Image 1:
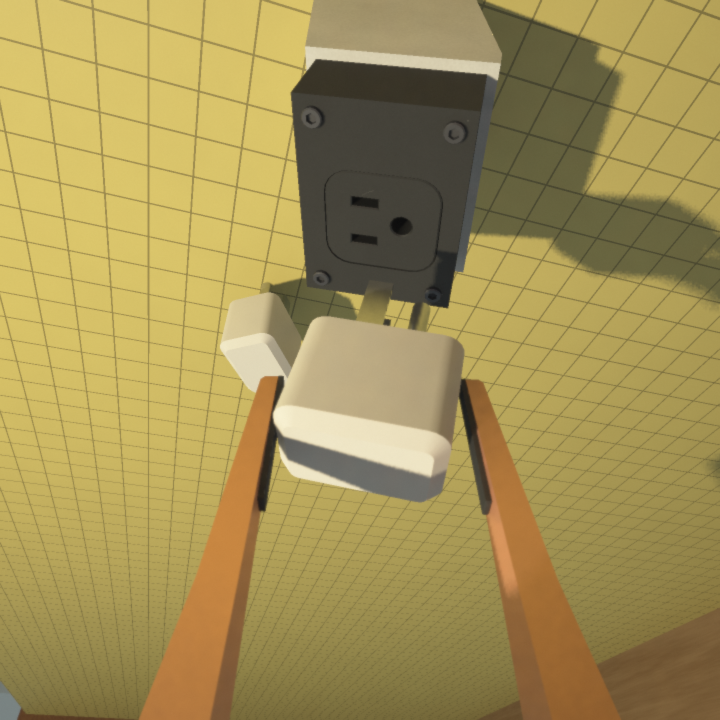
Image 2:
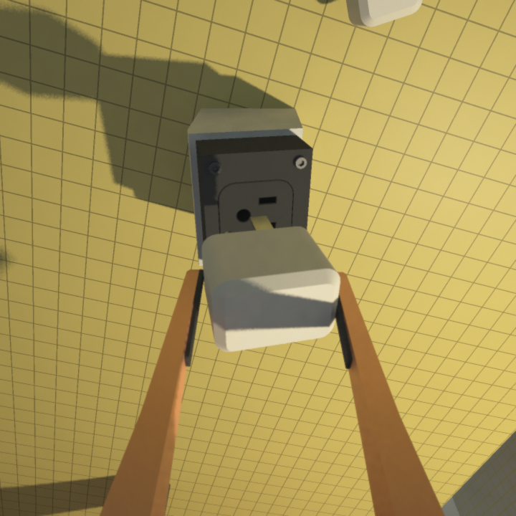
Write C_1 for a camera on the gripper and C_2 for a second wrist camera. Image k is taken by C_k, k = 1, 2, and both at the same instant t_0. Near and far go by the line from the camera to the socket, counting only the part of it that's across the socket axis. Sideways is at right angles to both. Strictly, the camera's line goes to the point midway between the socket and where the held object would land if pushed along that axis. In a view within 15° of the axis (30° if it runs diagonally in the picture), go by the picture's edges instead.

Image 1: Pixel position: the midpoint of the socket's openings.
(381,224)
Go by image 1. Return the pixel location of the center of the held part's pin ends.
(399,304)
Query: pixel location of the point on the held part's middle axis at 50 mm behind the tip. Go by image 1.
(357,463)
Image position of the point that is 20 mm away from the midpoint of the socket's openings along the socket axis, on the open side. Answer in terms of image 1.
(366,265)
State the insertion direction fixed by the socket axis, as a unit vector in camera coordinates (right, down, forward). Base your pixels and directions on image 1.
[0.22, -0.72, 0.66]
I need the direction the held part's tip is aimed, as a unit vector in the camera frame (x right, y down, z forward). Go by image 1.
[0.22, -0.72, 0.66]
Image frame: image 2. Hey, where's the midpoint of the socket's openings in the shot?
(256,214)
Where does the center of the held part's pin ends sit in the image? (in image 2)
(244,234)
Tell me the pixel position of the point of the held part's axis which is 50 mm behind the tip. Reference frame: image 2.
(279,316)
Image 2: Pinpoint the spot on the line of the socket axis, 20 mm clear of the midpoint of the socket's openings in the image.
(266,235)
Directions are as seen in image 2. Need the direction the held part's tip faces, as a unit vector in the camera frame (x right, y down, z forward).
[-0.22, -0.50, 0.84]
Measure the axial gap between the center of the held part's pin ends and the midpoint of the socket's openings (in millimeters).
27.3 mm
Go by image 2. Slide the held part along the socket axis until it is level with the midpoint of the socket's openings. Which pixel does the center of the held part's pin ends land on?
(232,205)
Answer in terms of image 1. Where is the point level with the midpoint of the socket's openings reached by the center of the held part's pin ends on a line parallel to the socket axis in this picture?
(415,244)
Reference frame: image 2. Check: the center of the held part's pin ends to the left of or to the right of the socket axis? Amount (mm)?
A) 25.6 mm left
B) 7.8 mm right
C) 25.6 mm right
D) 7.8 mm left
D
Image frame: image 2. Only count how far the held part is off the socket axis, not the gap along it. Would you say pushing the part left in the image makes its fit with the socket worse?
Yes
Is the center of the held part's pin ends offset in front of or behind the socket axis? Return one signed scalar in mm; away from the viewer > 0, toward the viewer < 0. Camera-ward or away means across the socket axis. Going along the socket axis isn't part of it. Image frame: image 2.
-9.0
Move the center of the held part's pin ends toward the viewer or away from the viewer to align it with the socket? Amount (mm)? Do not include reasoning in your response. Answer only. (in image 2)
Away, 9.0 mm
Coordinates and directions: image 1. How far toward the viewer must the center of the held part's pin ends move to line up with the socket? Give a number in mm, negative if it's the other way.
+3.2
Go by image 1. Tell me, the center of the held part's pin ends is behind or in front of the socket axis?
Behind
